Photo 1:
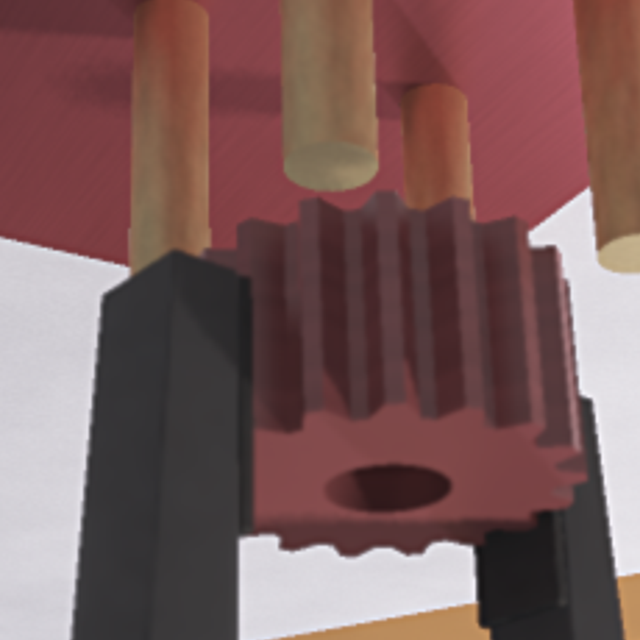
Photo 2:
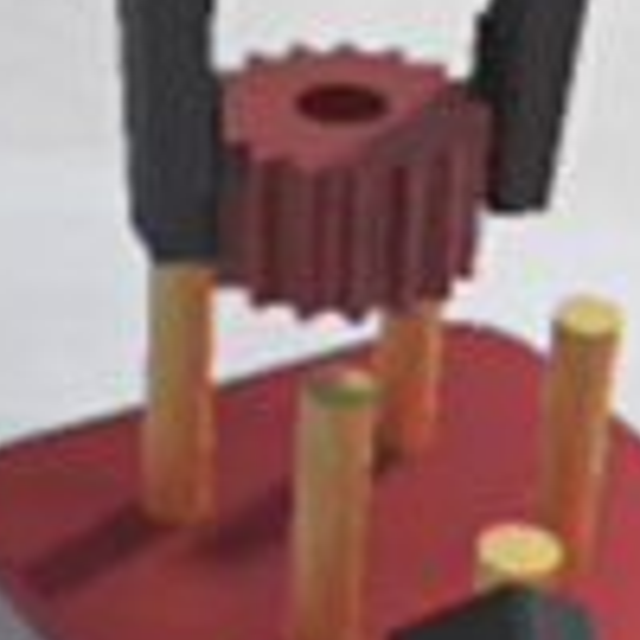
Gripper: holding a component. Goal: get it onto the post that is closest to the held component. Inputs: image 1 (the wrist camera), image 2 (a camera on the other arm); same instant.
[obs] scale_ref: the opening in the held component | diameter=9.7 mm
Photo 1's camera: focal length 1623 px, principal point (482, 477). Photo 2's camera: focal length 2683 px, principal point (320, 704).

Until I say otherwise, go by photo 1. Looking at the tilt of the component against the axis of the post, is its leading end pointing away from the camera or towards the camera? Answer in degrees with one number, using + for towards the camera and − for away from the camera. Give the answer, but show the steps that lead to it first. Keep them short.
Leading end at (379, 294)
10 mm back along its center line: (384, 410)
If it were straight, that would be at (384, 412)
The difference has a component of 1.9 px towards the camera
At about 5.11 px/mm, that's 1.9 / 5.11 = 0.4 mm
Its back end leans asin(0.4 / 10) = 2° that way, so its leading end points away from the camera
=> -2
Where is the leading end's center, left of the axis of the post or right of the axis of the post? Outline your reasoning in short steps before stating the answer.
Leading end at (379, 294), post at (330, 166)
Gap along the axis ≈ 13.4 mm
Pushed straight on, it lands at (373, 146)
Its miss has a component of 42.8 px right
Scale that way ≈ 12.26 px/mm
Offset = 42.8 / 12.26 = 3.5 mm
=> Right
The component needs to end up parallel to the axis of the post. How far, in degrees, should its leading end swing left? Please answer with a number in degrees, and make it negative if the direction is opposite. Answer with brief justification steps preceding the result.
Leading end at (379, 294)
10 mm back along its center line: (384, 410)
If it were straight, that would be at (384, 412)
The difference has a component of 0.2 px right
At about 13.2 px/mm, that's 0.2 / 13.2 = 0.0 mm
Its back end leans asin(0.0 / 10) = 0° that way
=> 0
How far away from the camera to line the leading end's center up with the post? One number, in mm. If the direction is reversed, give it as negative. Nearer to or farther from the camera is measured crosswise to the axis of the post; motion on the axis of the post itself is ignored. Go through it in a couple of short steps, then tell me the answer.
Photo 1: leading end at (379, 294), post at (330, 166)
Photo 2: leading end at (336, 252), post at (338, 386)
Let g be the gap along the axis, d the offset away from photo 1's camera, and s the offset to the right in photo 1
s ≈ 3.5 mm
In photo 1 it looks 9.8 mm out along the axis: 0.85 g + 0.52 d - 0.01 s = 9.8
In photo 2 it looks -1.3 mm across the axis (right is positive): 0.91 d + 0.42 s = -1.3
Solving: g = 13.4 mm, d = -3.0 mm
=> +3.0
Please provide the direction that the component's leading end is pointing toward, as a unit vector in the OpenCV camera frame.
[-0.06, -0.92, 0.38]
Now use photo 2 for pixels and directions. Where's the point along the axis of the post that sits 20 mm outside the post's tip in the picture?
(351, 216)
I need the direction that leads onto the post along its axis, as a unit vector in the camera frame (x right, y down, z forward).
[-0.06, 0.77, 0.63]
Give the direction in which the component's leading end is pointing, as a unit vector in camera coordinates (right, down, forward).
[-0.03, 0.79, 0.62]
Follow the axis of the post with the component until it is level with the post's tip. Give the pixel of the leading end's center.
(328, 362)
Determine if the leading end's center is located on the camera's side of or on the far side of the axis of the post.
Far side
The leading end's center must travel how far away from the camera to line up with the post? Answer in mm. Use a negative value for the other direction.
-4.4
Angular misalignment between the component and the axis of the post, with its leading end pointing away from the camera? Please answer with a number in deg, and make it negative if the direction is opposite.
-1
